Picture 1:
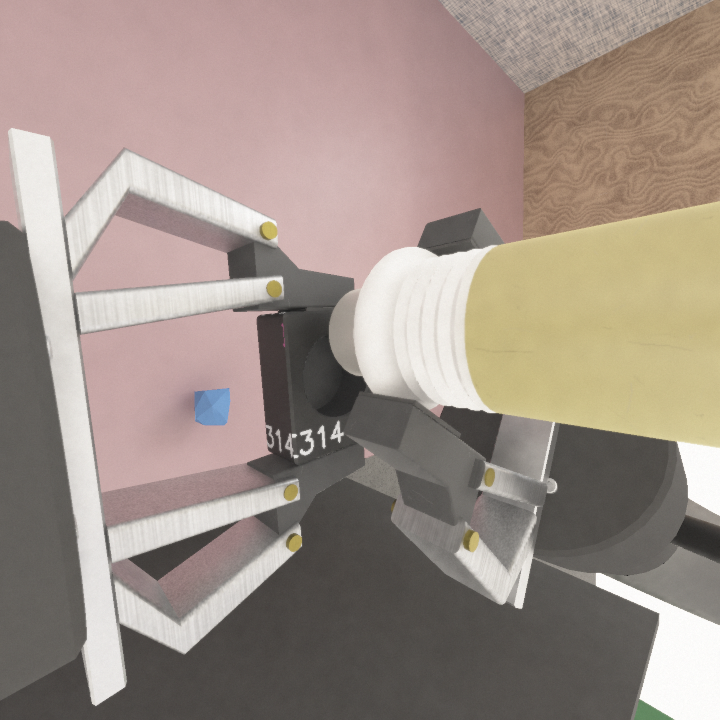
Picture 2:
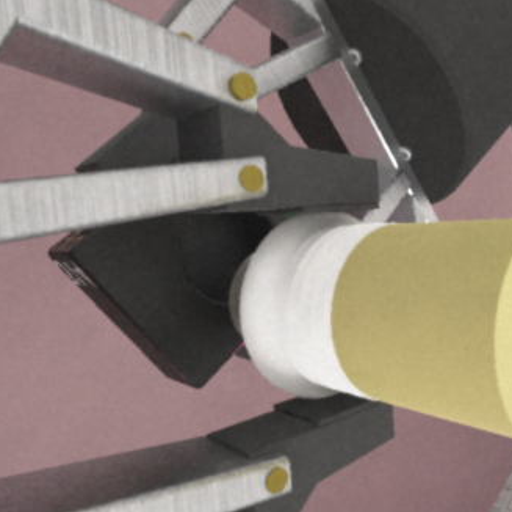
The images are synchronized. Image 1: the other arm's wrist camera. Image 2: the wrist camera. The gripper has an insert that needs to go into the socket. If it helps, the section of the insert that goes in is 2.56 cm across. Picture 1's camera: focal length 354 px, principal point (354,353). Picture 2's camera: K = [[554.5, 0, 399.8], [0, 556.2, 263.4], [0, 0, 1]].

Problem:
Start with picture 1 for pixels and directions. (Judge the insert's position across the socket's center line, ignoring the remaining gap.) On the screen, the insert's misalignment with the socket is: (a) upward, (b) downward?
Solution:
(a) upward
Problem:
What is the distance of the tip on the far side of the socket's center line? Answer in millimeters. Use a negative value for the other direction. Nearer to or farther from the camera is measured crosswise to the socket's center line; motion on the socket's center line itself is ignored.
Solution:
0.6
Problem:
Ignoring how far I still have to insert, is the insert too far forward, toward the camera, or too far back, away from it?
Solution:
It's too far back.
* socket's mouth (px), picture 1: (339,375)
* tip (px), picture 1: (360,332)
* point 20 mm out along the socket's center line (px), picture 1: (387,380)
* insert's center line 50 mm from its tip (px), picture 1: (539,329)
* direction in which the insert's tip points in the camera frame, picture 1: [-0.68, -0.03, 0.74]
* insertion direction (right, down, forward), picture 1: [-0.68, -0.03, 0.74]
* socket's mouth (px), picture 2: (233,250)
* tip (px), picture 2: (273,297)
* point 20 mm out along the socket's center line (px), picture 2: (278,251)
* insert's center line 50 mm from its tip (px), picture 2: (423,314)
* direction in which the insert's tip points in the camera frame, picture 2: [-0.72, -0.02, 0.70]
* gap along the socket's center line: 8.1 mm
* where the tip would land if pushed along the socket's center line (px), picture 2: (256,295)
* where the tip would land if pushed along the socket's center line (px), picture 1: (343,333)
